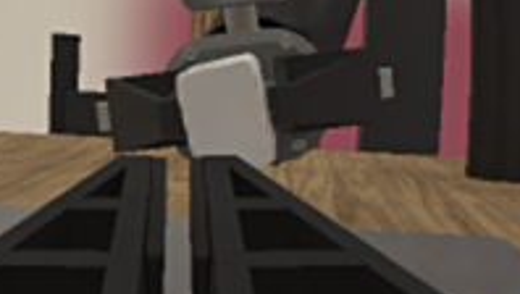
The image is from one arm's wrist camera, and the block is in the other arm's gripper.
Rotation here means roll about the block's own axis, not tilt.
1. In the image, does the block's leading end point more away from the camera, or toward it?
toward
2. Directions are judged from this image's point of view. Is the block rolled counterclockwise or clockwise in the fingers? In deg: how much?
counterclockwise, 6°
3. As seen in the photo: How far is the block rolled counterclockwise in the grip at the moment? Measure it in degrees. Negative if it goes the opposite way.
6
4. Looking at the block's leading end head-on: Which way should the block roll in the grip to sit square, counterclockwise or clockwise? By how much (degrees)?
clockwise, 6°
